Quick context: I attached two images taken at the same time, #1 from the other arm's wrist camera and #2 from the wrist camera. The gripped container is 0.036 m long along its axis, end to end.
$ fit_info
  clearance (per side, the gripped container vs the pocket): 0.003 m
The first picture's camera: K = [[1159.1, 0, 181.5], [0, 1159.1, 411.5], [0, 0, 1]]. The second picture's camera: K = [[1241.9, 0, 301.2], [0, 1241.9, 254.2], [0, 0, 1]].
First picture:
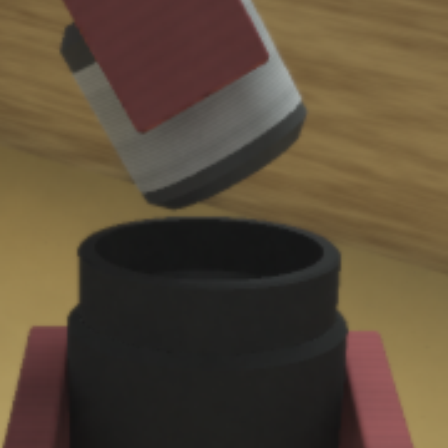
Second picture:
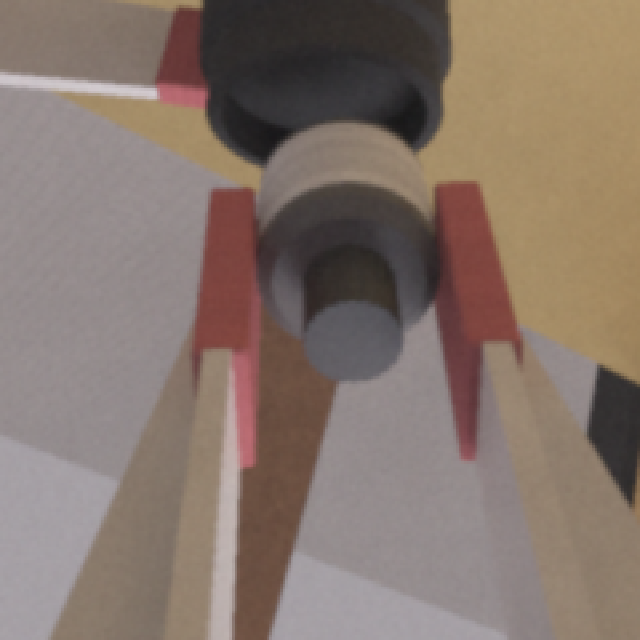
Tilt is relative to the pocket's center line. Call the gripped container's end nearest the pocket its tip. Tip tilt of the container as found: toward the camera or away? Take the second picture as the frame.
As found, the tip is tilted 30° away from the camera.
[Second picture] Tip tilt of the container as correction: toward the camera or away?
As correction, the tip should be tilted 30° toward the camera.
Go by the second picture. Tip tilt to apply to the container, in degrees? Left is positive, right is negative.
-2°
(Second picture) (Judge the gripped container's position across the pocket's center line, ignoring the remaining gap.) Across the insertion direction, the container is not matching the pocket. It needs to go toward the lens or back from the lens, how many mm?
Toward the lens, 2.8 mm.
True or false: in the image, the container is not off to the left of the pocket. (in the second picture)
True
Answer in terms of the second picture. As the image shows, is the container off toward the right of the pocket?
Yes
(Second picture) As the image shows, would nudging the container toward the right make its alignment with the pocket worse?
Yes
